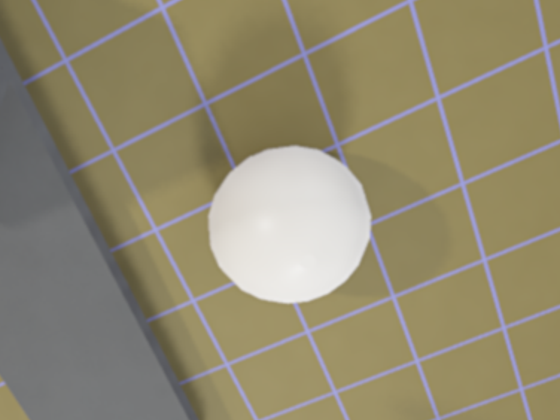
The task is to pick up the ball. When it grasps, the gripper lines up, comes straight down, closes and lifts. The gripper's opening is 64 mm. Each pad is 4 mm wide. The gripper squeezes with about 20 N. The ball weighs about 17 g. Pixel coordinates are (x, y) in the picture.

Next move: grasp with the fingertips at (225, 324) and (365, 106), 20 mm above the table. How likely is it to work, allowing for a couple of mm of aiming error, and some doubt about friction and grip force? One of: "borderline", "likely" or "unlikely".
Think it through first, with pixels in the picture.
Way in: clear.
The fingers overlap it by 18 mm from their tips.
Width at the pads: 37 mm
Once gripped, the pads press on it about 10° from head-on.
Weight: about 17 g
Center of mass: (287, 225), 0 mm horizontally from the middle of where it's gripped
The pads can hold that.
Answer: likely
